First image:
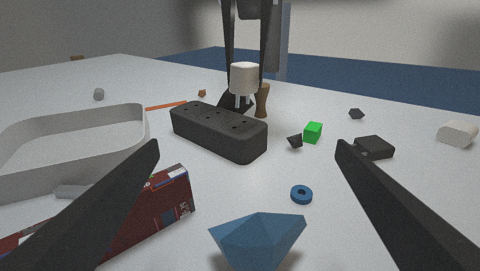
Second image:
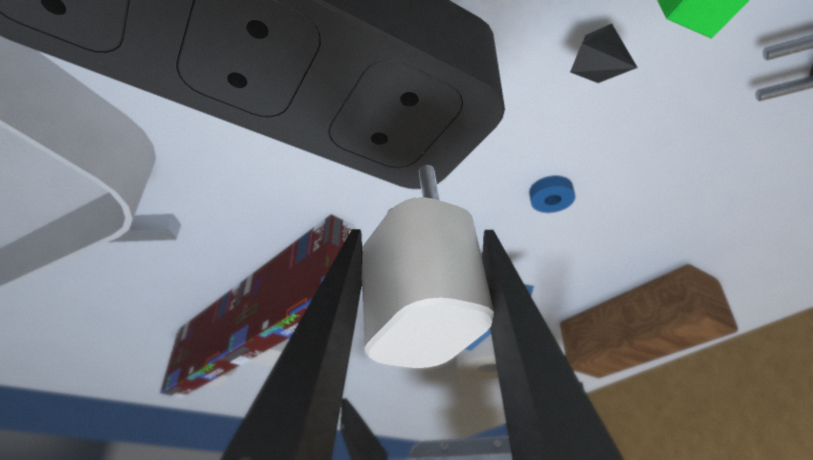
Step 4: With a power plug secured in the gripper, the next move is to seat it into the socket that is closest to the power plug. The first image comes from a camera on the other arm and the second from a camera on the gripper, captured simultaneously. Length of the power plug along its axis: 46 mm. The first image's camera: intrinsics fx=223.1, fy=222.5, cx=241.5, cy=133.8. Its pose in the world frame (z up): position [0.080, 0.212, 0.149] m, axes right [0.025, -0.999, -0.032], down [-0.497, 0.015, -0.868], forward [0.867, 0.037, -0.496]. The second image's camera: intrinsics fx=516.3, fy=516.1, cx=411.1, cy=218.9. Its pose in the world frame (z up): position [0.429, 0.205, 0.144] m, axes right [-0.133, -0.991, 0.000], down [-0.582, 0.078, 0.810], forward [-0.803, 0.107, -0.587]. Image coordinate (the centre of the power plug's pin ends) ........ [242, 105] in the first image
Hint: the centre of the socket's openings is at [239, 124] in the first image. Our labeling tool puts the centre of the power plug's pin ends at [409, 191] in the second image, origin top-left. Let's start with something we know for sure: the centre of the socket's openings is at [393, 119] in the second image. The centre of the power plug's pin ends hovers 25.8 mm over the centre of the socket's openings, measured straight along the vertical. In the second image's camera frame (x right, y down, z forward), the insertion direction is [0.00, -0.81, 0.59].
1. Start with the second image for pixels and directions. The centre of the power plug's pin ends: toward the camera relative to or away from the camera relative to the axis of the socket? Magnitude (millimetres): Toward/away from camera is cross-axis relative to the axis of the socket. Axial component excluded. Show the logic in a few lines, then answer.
The second image: tip at [409, 191], socket at [393, 119]
The first image: tip at [242, 105], socket at [239, 124]
Let g be the gap along the axis, d the offset away from the second image's camera, and s the offset to the right in the second image
s ≈ 5.0 mm
In the second image it looks 19.8 mm out along the axis: 0.68 g + 0.73 d - 0.02 s = 19.8
In the first image it looks 21.1 mm out along the axis: 0.89 g - 0.45 d - 0.1 s = 21.1
Solving: g = 25.9 mm, d = 3.2 mm
=> Away, 3.2 mm
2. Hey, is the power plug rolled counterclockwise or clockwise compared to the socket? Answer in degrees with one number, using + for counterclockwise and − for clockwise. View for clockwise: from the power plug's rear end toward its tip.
1
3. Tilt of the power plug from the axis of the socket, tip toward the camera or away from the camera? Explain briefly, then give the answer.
If it were straight, the power plug would be seen about 51° from end-on
It's seen about 48° from end-on
Its rear end leans 51 - 48 = 3° toward the camera, so its tip points away from the camera
=> Away
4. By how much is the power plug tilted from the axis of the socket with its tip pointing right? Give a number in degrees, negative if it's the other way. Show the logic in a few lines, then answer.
Tip at [409, 191]
30 mm back along its center line: [421, 280]
If it were straight, that would be at [409, 284]
The difference has a component of 11.8 px right
At about 4.02 px/mm, that's 11.8 / 4.02 = 2.9 mm
Its rear end leans asin(2.9 / 30) = 6° that way, so its tip points left
=> -6
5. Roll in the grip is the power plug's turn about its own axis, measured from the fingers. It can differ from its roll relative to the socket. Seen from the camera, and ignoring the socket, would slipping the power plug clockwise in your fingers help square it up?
No
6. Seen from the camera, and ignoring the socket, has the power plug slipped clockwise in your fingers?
Yes
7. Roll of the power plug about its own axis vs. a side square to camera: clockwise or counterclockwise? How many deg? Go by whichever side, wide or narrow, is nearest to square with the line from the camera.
Clockwise, 34°
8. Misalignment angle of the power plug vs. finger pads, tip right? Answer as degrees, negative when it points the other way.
-7
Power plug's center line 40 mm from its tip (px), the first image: [245, 69]
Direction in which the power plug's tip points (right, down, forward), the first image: [-0.08, 0.89, 0.46]
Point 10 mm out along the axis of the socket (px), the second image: [393, 143]
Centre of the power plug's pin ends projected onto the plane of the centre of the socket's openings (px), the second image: [409, 127]
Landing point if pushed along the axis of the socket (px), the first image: [243, 125]
